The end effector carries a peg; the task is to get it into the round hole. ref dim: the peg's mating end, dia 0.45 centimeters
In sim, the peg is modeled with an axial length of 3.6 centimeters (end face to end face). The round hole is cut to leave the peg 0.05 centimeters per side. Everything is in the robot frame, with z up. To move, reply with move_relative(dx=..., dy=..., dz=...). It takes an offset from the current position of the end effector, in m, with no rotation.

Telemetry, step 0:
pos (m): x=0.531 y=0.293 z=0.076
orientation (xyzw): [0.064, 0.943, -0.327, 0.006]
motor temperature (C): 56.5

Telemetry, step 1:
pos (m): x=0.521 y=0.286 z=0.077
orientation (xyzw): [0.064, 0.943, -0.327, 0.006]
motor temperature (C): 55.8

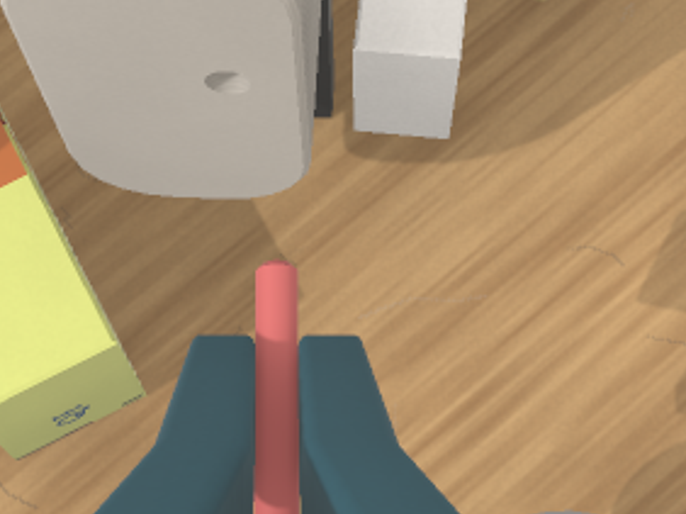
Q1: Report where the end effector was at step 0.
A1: x=0.531 y=0.293 z=0.076

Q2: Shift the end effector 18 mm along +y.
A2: move_relative(dx=0.000, dy=0.018, dz=0.000)
